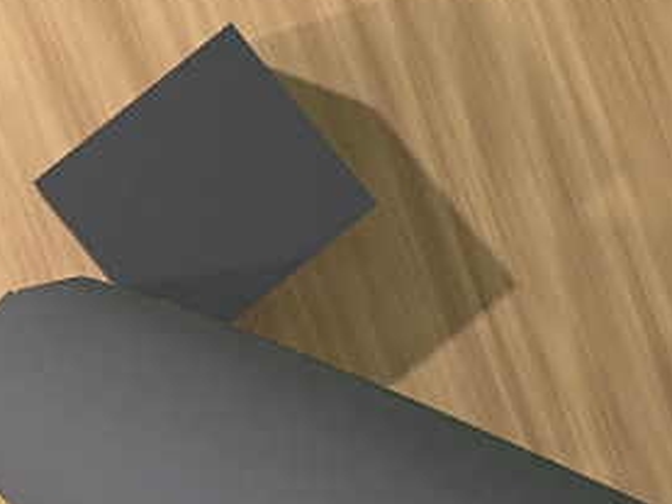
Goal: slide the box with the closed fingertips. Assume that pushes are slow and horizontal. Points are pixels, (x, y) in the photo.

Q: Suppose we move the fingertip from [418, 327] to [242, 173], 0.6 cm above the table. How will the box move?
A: It slides, and turns counterclockwise by about 20° (seen from above).
